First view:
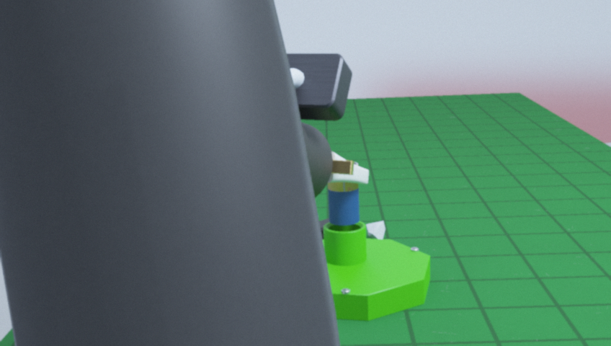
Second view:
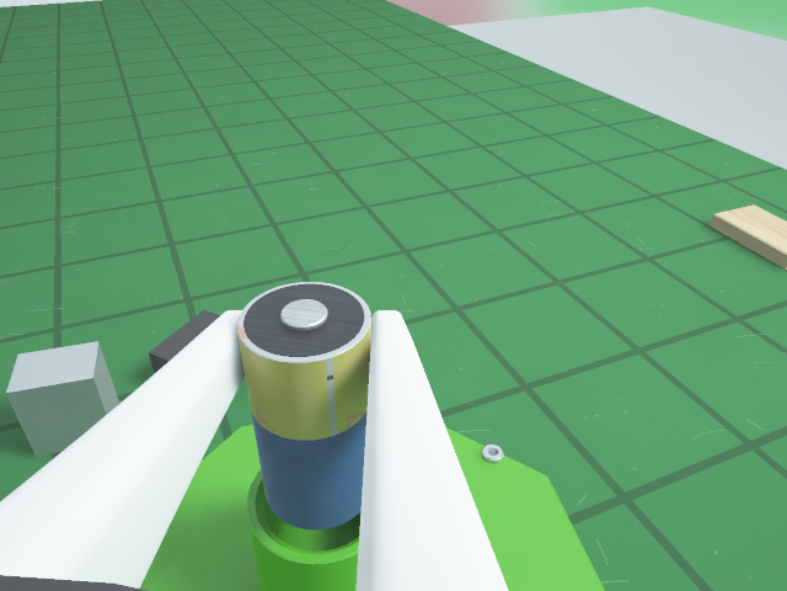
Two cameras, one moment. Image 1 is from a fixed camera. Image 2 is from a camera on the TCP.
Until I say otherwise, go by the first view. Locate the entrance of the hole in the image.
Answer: (344, 225)

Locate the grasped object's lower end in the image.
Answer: (344, 221)

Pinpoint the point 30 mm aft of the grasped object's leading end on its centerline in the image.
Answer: (343, 187)

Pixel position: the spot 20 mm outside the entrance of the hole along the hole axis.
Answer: (343, 203)

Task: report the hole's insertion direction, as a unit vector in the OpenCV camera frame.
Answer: [0.04, 0.97, 0.24]

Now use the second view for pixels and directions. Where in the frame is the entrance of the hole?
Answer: (321, 494)

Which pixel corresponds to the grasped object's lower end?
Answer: (319, 483)

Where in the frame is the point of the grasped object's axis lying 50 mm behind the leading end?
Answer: (304, 317)

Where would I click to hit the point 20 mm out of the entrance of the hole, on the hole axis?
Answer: (316, 438)

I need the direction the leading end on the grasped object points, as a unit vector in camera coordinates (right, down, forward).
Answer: [0.00, 0.82, 0.58]

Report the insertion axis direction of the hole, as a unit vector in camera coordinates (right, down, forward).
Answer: [0.00, 0.82, 0.58]

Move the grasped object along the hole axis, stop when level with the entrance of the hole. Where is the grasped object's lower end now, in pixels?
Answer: (320, 495)

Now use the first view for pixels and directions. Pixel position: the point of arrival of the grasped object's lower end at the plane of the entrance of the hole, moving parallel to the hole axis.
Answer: (344, 225)
